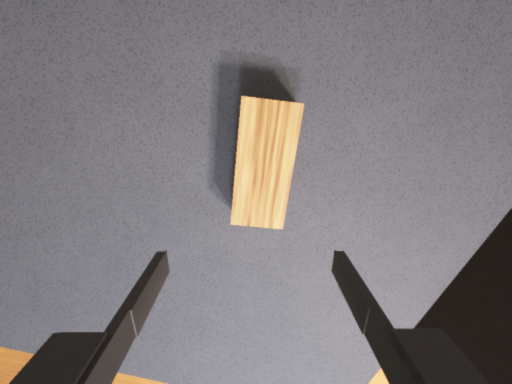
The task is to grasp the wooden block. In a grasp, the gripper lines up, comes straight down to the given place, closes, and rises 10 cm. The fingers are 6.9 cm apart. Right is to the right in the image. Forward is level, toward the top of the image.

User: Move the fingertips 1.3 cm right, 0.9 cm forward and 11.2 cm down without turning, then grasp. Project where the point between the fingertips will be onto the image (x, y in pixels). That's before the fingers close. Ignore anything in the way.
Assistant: [266, 171]

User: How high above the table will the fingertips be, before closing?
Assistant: 3.4 cm

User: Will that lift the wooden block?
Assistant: No.

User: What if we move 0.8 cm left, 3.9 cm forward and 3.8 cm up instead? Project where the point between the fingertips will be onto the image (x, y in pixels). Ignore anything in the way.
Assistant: [213, 217]

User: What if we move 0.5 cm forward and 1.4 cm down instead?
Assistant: [251, 233]
